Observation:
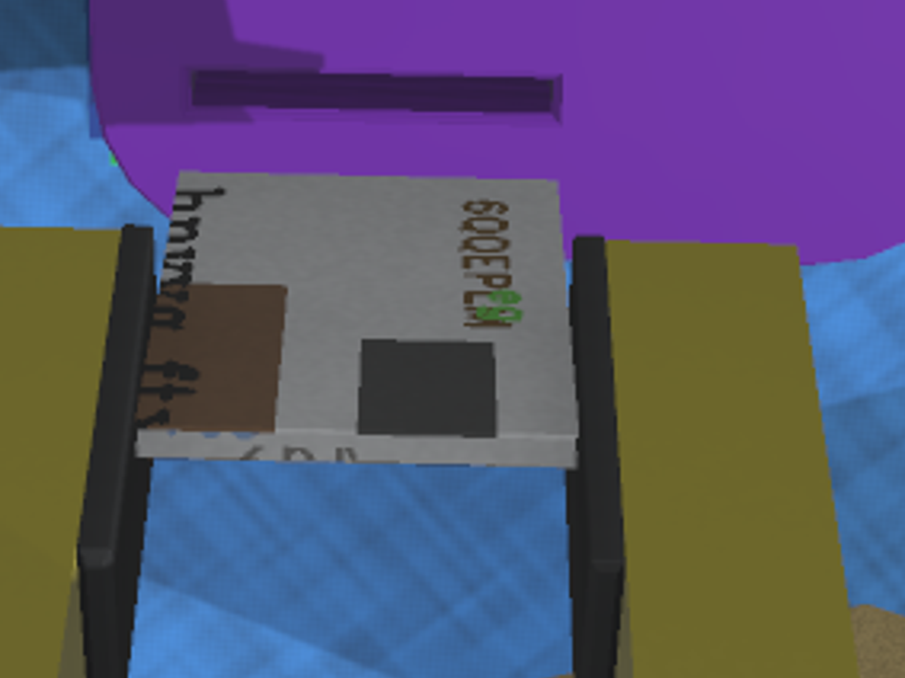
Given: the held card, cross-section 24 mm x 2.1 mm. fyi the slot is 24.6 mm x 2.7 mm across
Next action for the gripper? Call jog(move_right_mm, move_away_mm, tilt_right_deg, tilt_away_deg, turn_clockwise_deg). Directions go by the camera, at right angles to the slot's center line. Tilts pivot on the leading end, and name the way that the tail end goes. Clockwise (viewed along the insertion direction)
jog(0.0, -0.3, 0, 0, 0)
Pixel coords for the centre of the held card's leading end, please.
(368, 189)
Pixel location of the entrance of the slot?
(371, 95)
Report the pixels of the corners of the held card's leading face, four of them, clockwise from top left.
(179, 170), (557, 178), (555, 208), (180, 199)
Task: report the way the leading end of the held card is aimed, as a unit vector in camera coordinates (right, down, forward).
[0.01, -0.47, 0.88]
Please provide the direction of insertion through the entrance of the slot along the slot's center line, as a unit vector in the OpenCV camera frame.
[0.01, -0.47, 0.88]
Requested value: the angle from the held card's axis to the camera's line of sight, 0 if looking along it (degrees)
26.0
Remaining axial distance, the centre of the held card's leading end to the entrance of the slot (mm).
14 mm
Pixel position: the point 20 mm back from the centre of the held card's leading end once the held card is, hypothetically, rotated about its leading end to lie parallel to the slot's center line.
(362, 341)
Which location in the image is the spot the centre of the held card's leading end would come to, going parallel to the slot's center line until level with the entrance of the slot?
(371, 99)
